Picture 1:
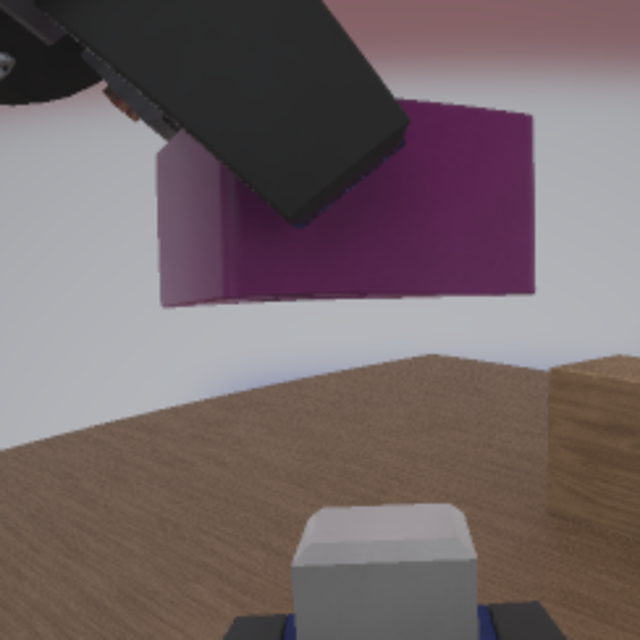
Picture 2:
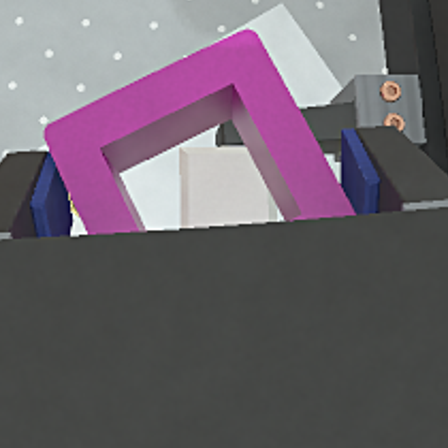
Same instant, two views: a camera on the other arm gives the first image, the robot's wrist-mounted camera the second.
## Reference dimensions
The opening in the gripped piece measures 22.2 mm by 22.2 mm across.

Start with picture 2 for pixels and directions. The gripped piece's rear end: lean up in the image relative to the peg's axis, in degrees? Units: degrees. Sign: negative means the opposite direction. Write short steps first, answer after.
Leading end at [203, 201]
20 mm back along its center line: [199, 182]
If it were straight, that would be at [201, 185]
The difference has a component of 3.3 px up in the image
At about 6.72 px/mm, that's 3.3 / 6.72 = 0.5 mm
Its rear end leans asin(0.5 / 20) = 1° that way, so its leading end points down in the image
Final answer: 1
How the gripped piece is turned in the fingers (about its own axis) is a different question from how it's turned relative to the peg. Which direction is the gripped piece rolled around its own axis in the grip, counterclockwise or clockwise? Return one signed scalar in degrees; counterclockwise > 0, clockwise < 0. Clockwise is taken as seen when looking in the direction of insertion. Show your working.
Across its leading end, its midline runs from [110, 247] to [294, 155]
Square in the fingers, that would run from [101, 208] to [306, 193]
So it's rolled about 23° counterclockwise
Final answer: 23
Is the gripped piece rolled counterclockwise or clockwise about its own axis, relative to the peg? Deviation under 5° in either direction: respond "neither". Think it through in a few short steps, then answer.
Across its leading end, its midline runs from [110, 247] to [294, 155]
Matched to the peg, that would run from [100, 203] to [306, 199]
So it's rolled about 26° counterclockwise
Final answer: counterclockwise
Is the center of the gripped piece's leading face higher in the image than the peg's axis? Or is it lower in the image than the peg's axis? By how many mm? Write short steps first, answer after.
Leading end at [203, 201], peg at [228, 192]
Gap along the axis ≈ 27.4 mm
Pushed straight on, it lands at [205, 216]
Its miss has a component of 24.1 px down in the image
Scale that way ≈ 4.65 px/mm
Offset = 24.1 / 4.65 = 5.2 mm
Final answer: lower, 5.2 mm
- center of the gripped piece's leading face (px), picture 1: [332, 297]
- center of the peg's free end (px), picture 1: [384, 521]
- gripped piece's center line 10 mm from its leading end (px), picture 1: [330, 217]
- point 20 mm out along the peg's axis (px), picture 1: [376, 357]
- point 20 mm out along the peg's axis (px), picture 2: [230, 178]
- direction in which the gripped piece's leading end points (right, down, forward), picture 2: [0.01, 0.21, 0.98]
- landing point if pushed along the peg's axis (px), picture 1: [345, 513]
